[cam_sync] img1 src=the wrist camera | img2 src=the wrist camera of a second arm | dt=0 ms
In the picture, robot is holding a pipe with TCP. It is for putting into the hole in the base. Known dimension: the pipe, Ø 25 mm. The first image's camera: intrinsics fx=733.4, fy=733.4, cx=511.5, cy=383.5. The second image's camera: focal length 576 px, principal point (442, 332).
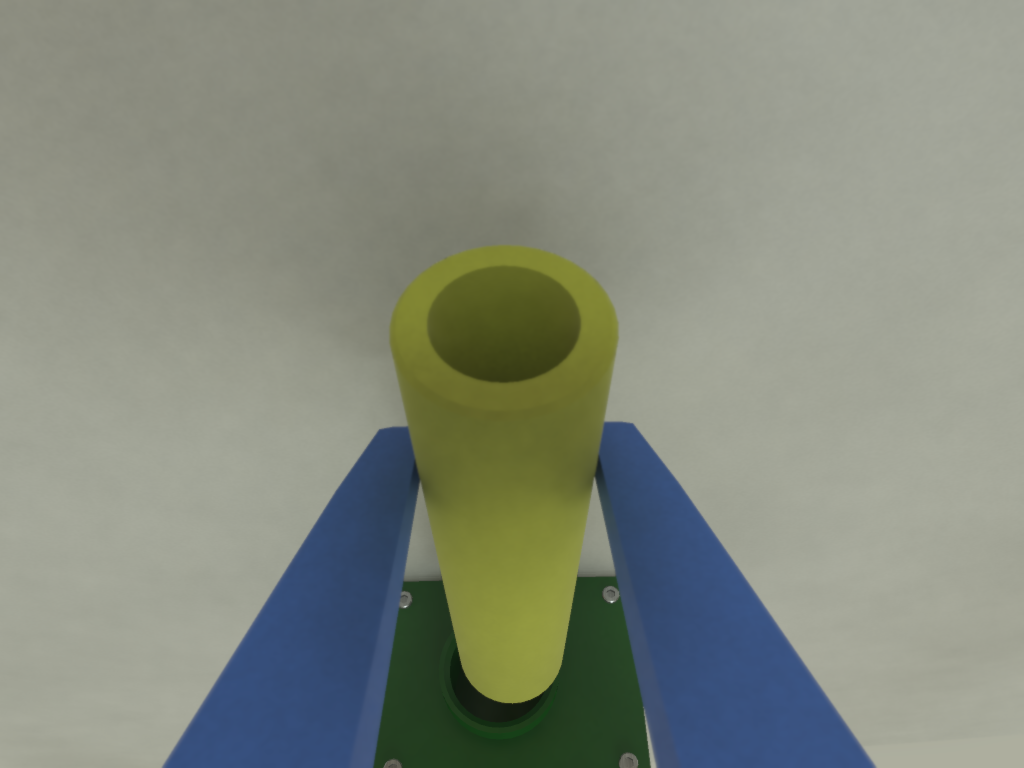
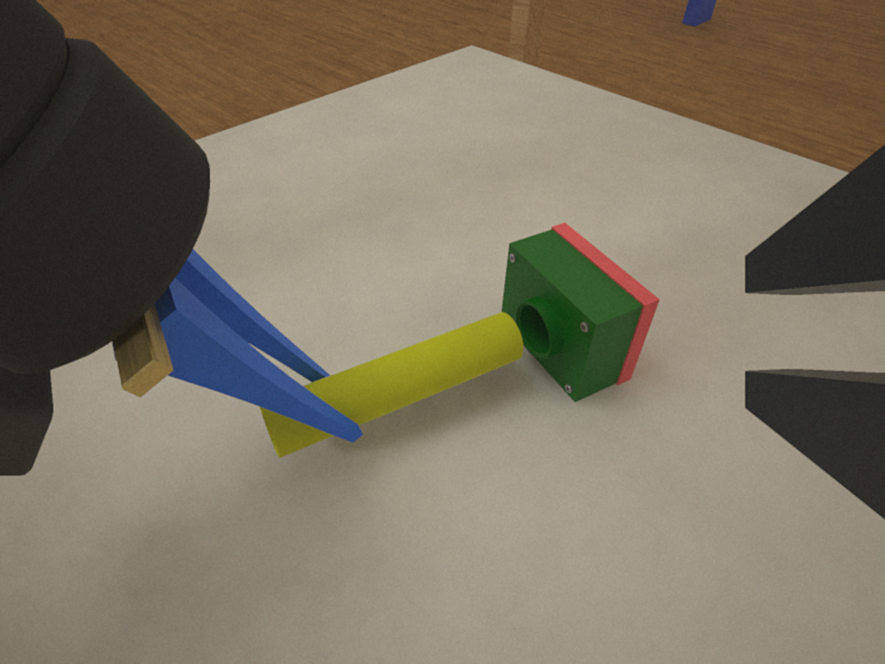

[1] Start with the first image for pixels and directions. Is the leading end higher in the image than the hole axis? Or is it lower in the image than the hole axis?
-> Higher
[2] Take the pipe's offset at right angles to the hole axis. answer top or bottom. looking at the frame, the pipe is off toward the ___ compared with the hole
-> top
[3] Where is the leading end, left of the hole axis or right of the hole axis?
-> Right
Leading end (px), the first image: (511, 648)
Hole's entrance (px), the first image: (499, 667)
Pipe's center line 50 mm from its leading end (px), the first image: (509, 569)
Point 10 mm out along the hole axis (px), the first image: (498, 656)
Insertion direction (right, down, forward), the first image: [0.01, 0.59, 0.81]
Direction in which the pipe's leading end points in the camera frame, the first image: [0.01, 0.59, 0.81]
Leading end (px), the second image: (508, 336)
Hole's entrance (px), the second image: (532, 330)
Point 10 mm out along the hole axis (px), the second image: (515, 337)
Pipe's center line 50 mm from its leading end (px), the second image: (418, 371)
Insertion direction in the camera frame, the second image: [0.88, -0.33, 0.35]
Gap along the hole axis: 12 mm
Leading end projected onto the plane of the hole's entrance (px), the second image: (528, 328)
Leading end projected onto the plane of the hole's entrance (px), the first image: (511, 661)
